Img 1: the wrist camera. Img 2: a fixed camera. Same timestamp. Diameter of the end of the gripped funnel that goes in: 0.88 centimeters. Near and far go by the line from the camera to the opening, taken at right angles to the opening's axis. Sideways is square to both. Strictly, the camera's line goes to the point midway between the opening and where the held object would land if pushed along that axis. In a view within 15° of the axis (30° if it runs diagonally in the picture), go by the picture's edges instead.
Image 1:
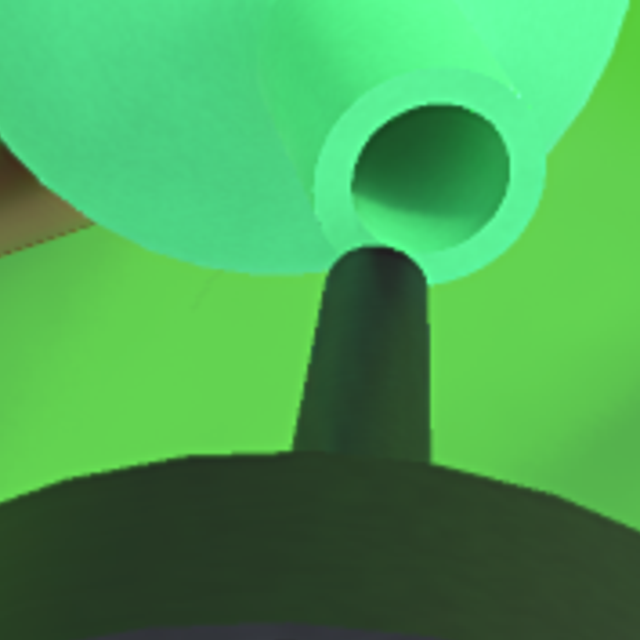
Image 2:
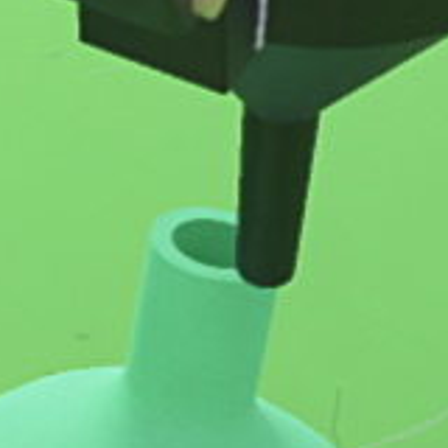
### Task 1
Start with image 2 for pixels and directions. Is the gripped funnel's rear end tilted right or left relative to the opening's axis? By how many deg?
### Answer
Left, 4°
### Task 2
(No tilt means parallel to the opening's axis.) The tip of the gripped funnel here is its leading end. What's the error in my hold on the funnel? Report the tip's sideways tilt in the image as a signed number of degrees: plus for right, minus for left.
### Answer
4°
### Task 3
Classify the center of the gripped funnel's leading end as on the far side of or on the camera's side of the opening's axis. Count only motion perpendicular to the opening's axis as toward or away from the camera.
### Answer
Camera's side
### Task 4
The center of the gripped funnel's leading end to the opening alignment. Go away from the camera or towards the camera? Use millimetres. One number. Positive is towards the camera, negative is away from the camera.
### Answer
-6
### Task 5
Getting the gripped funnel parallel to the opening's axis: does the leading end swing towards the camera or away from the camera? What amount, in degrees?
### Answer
Towards, 15°
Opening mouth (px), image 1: (431,179)
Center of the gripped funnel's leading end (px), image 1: (376,291)
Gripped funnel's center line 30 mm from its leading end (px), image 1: (352,560)
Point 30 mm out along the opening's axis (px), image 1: (570,424)
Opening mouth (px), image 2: (216,243)
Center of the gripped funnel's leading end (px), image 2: (265,266)
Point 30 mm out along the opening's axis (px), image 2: (260,21)
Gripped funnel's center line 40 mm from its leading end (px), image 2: (291,11)
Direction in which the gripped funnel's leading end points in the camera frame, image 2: [0.05, 0.78, 0.63]
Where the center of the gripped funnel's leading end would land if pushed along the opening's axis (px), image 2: (262,278)
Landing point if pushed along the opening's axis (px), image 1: (370,279)
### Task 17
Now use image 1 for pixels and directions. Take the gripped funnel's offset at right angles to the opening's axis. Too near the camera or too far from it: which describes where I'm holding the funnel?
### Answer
Too far from it.
